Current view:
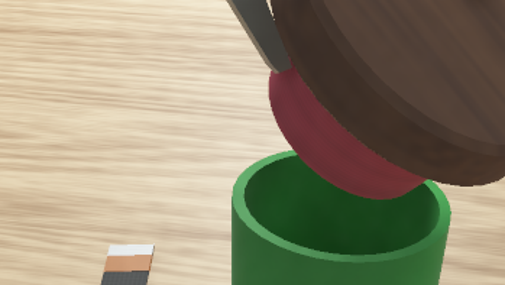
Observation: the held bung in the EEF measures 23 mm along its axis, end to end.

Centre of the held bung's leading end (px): (351, 120)
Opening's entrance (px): (343, 199)
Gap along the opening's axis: 13.2 mm
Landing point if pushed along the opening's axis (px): (343, 198)
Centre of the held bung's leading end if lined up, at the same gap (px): (350, 121)
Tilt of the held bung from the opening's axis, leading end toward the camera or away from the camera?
Away
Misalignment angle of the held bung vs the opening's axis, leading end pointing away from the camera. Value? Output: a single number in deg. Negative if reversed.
+20
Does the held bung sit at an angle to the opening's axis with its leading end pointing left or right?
Left
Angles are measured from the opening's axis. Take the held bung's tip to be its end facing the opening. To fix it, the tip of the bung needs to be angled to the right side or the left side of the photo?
It needs to be angled to the right side.
